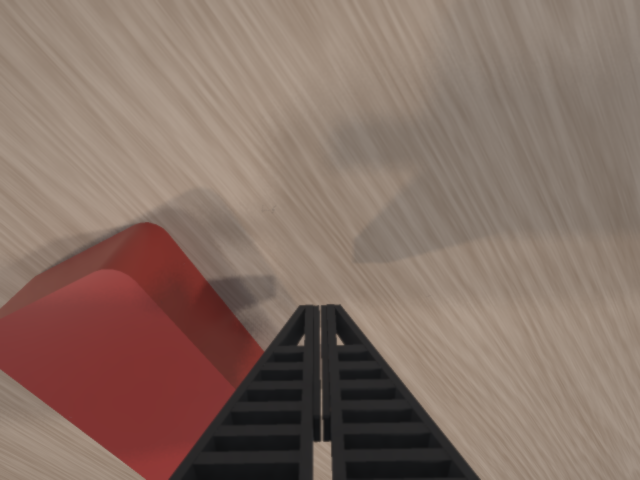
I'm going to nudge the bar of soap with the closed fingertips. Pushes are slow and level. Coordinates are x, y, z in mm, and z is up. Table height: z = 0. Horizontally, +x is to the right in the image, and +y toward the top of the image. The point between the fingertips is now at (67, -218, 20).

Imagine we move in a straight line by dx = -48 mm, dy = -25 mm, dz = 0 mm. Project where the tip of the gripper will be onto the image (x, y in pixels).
(161, 380)

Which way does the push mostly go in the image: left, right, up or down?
left

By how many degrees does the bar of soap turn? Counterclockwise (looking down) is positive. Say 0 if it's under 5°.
0

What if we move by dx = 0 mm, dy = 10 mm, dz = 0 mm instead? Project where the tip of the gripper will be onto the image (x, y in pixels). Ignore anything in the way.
(320, 285)

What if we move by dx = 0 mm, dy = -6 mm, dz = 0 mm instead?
(320, 333)

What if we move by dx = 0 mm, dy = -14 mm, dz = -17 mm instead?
(319, 314)
